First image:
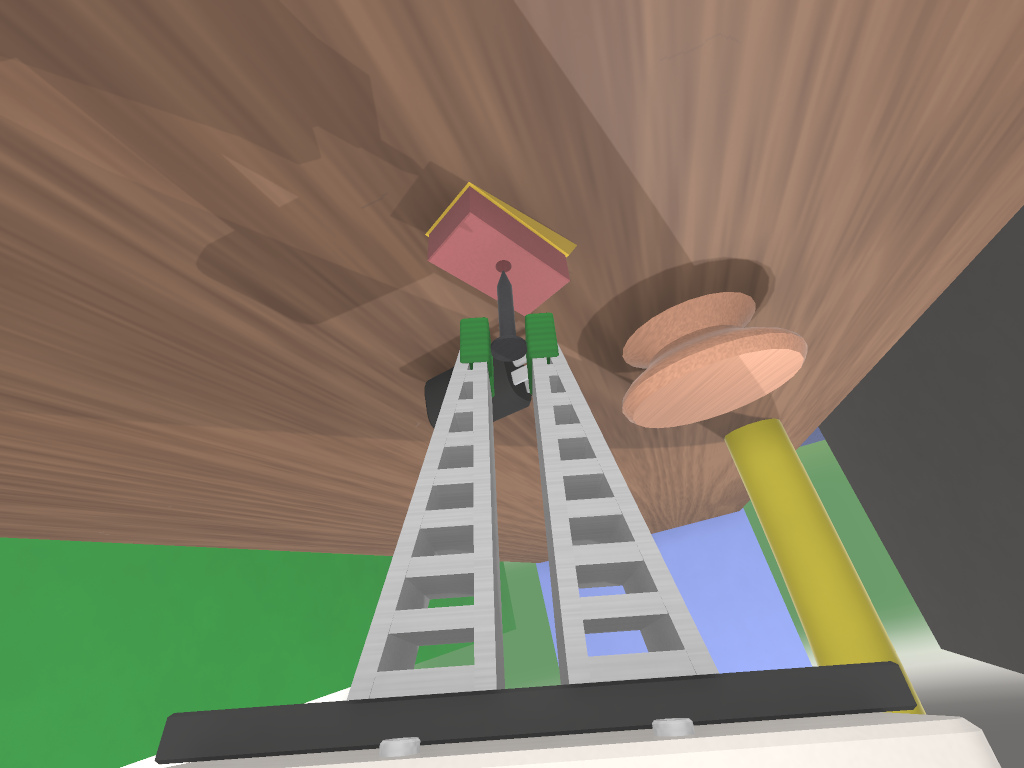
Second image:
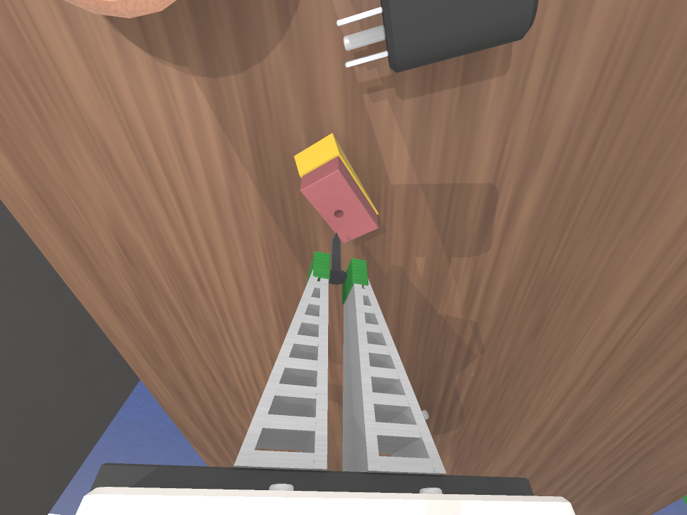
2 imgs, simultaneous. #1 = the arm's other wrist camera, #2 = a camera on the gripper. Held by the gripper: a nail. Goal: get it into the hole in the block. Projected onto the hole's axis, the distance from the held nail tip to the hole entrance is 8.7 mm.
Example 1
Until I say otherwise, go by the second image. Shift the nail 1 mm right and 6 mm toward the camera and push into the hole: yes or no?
Yes. It's already straight, so go ahead.
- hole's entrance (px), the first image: [503, 266]
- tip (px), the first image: [503, 271]
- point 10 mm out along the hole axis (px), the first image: [505, 288]
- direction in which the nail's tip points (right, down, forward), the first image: [-0.06, -0.82, 0.56]
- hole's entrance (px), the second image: [338, 213]
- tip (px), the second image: [336, 233]
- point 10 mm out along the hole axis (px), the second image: [338, 226]
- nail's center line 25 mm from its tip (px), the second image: [336, 269]
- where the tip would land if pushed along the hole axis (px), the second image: [336, 222]
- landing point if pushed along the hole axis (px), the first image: [501, 252]
